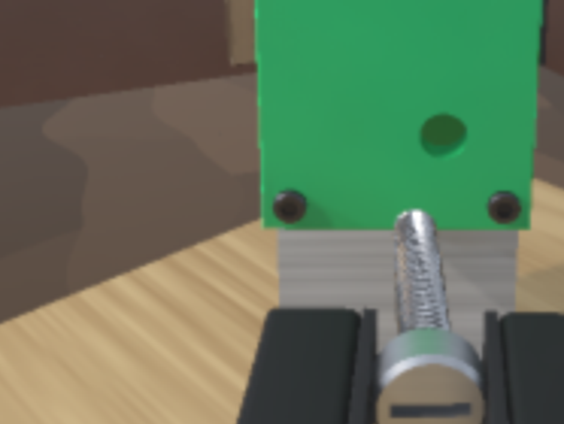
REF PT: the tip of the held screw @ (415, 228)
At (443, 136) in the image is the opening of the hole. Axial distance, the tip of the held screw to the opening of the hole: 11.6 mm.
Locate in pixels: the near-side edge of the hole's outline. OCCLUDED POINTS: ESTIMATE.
(442, 113)

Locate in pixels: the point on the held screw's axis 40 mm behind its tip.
(426, 363)

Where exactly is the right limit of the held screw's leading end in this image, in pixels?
(436, 227)

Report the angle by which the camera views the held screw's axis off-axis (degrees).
27°

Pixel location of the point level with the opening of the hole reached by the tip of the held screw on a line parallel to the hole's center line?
(414, 199)

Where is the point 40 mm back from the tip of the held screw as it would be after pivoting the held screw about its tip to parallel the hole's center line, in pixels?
(417, 370)

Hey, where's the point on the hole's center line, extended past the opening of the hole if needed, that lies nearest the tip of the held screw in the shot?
(446, 162)

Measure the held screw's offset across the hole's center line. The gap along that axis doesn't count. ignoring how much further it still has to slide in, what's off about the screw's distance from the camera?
it's too far

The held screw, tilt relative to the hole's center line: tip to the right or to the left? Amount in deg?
Left, 2°

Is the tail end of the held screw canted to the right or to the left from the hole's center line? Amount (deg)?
Right, 2°

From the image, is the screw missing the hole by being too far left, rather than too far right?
Yes

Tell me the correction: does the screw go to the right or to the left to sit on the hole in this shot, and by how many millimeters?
To the right, 6.2 millimeters

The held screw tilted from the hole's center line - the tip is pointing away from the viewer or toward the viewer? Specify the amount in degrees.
Away, 1°
